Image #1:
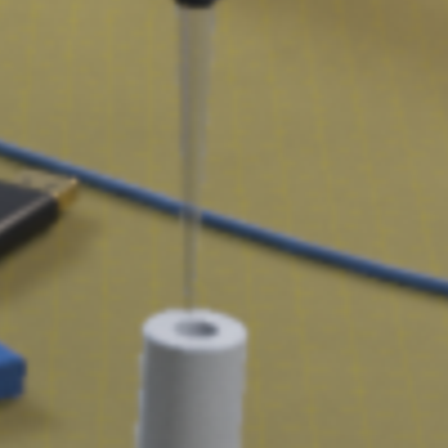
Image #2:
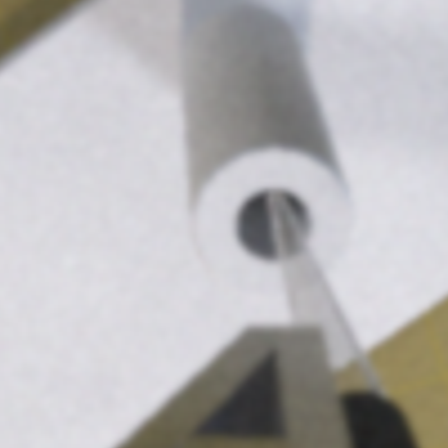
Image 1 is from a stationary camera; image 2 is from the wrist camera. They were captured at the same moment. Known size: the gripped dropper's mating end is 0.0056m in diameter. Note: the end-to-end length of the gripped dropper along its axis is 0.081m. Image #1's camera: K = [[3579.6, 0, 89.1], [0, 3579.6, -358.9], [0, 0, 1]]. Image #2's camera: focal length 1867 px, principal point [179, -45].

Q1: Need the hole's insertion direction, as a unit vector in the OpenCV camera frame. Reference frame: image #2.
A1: [-0.02, -0.22, 0.97]

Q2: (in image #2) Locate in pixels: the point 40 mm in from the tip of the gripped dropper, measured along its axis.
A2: [342, 393]

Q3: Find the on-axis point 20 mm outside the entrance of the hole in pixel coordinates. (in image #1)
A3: [204, 195]

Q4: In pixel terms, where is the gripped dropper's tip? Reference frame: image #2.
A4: [274, 194]

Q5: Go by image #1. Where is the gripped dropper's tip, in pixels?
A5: [189, 314]

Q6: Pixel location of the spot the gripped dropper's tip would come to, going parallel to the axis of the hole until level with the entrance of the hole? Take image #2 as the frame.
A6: [271, 179]

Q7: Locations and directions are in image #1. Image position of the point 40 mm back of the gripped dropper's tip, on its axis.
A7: [194, 43]

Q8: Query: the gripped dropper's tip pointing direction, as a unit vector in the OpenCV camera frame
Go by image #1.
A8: [-0.01, 0.98, 0.20]

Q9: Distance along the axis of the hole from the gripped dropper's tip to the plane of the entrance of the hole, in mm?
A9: 3.7 mm

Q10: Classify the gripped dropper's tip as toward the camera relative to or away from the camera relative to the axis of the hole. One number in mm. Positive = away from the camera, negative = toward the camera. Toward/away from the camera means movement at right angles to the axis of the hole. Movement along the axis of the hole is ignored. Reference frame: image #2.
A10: -4.2

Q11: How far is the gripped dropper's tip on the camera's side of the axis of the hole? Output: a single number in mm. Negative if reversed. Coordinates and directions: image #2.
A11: +4.2

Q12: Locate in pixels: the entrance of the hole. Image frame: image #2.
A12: [273, 225]

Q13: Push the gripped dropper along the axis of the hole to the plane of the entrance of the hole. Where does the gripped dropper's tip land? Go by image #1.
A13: [187, 339]

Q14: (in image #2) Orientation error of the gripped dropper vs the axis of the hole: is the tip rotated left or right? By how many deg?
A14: Left, 2°

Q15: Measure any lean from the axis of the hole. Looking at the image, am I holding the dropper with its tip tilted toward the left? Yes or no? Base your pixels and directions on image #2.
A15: Yes

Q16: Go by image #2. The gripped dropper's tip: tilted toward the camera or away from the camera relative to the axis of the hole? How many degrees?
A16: Away, 1°

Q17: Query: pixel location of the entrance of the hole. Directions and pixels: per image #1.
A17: [195, 329]

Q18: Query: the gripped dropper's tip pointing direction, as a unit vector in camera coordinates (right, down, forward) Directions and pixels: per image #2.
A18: [-0.06, -0.20, 0.98]

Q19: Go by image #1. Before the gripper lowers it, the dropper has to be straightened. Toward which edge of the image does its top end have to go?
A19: Right

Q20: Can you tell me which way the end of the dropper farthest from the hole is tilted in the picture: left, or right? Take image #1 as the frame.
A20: Left

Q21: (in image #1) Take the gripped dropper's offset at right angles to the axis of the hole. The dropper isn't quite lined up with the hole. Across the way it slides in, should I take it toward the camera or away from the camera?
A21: away

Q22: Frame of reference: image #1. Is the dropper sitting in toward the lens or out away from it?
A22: in

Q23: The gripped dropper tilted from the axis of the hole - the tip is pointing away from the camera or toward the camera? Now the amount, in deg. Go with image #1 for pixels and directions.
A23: Away, 1°

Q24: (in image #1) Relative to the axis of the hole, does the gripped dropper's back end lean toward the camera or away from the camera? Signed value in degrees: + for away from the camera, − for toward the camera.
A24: -1
